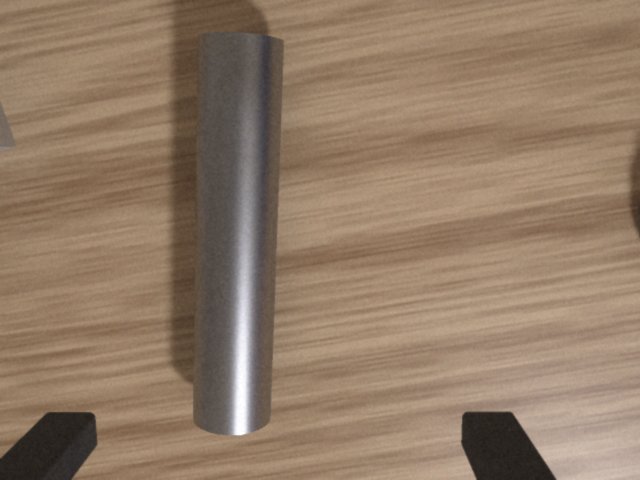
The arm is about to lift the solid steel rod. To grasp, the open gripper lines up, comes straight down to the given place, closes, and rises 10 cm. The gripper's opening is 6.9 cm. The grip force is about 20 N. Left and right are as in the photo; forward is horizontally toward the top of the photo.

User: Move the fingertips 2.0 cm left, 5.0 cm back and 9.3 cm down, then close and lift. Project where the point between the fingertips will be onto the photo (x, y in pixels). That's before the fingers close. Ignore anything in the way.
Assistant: (245, 438)

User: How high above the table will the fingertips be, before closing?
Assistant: 1.7 cm

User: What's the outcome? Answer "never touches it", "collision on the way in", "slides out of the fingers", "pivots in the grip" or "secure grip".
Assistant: never touches it
